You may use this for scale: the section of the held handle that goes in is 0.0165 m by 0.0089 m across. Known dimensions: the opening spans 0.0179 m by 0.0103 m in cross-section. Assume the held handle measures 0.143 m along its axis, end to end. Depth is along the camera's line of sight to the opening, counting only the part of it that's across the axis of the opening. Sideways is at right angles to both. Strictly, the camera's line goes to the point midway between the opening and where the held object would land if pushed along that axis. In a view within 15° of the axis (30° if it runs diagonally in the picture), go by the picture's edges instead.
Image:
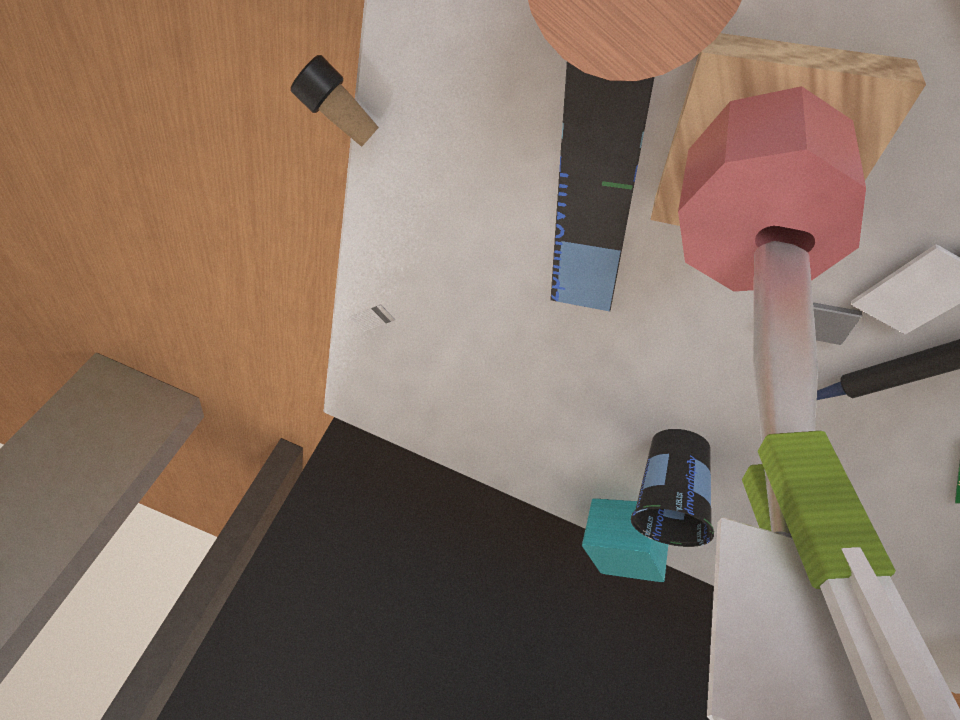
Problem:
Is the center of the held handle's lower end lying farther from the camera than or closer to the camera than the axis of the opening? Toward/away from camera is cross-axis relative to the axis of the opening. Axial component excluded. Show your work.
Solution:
Leading end at (781, 249), opening at (784, 241)
Gap along the axis ≈ 0.2 mm
Pushed straight in, it lands at (781, 248)
Its miss has a component of 7.2 px farther from the camera
Scale that way ≈ 2.44 px/mm
Offset = 7.2 / 2.44 = 3.0 mm
Final answer: farther
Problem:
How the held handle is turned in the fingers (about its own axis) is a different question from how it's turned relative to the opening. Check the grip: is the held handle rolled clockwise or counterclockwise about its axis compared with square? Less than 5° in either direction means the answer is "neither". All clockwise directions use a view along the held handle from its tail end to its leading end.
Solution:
clockwise
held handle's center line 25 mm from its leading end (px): (782, 299)
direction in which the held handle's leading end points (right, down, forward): [0.31, -0.74, 0.60]
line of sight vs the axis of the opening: 37°
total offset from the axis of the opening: 3.1 mm
